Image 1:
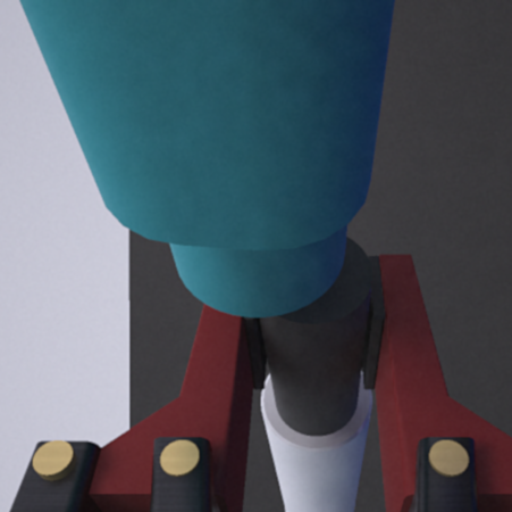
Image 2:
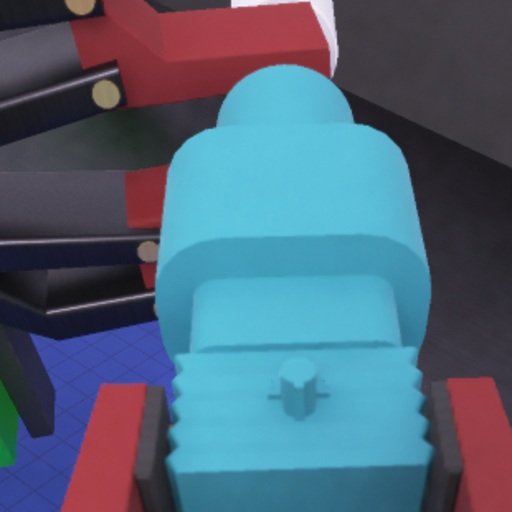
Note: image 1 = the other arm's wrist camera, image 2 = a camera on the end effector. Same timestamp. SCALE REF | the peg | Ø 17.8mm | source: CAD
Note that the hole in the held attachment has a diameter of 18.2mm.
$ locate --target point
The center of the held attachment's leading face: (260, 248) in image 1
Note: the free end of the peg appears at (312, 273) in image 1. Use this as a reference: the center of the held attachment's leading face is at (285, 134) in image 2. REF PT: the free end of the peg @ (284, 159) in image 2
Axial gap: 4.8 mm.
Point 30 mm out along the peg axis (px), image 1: (306, 92)
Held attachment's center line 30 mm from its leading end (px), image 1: (240, 41)
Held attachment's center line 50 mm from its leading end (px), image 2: (294, 329)
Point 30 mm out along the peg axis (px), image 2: (286, 256)
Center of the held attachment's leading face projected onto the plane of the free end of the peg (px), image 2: (285, 120)
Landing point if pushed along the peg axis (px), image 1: (263, 269)

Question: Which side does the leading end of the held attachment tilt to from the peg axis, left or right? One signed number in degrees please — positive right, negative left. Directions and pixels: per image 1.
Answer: -2

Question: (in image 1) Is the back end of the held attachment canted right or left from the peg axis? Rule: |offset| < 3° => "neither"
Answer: neither

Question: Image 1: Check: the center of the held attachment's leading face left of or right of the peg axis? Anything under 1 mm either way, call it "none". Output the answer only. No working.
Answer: Left

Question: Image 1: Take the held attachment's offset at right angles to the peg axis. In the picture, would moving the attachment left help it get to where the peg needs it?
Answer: No

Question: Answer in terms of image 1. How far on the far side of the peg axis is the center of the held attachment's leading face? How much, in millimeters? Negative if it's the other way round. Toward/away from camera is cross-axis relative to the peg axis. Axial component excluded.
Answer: 1.6

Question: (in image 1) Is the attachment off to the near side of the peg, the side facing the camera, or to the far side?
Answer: far
